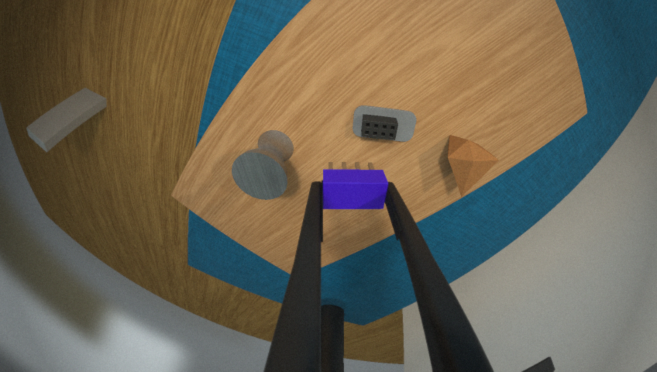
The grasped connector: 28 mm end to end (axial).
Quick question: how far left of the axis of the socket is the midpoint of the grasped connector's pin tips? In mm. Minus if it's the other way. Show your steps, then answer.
Leading end at (349, 169), socket at (379, 130)
Gap along the axis ≈ 87.8 mm
Pushed straight in, it lands at (352, 114)
Its miss has a component of 25.7 px left
Scale that way ≈ 1.07 px/mm
Offset = 25.7 / 1.07 = 24.0 mm
So: 24.0
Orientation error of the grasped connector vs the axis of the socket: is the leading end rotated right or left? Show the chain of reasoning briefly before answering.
Leading end at (349, 169)
20 mm back along its center line: (353, 187)
If it were straight, that would be at (348, 190)
The difference has a component of 4.9 px right
At about 1.82 px/mm, that's 4.9 / 1.82 = 2.7 mm
Its rear end leans asin(2.7 / 20) = 8° that way, so its leading end points left
So: Left
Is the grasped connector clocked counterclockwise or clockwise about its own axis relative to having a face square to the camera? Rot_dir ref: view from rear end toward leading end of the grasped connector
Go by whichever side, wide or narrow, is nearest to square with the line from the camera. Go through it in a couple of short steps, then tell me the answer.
Across its leading end, its midline runs from (328, 169) to (371, 169)
Square to the camera, that would run from (328, 173) to (371, 165)
So it's rolled about 13° clockwise
So: Clockwise
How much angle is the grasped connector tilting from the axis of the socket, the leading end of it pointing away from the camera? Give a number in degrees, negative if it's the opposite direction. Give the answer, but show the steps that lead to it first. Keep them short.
If it were straight, the grasped connector would be seen about 35° from end-on
It's seen about 30° from end-on
Its rear end leans 35 - 30 = 5° towards the camera, so its leading end points away from the camera
So: 5
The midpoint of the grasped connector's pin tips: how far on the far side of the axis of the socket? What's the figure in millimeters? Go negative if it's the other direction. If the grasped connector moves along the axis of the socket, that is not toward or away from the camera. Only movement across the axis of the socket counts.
-18.1
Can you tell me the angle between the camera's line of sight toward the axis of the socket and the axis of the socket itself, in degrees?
26°
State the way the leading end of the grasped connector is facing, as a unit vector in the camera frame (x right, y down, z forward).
[-0.01, -0.57, 0.82]
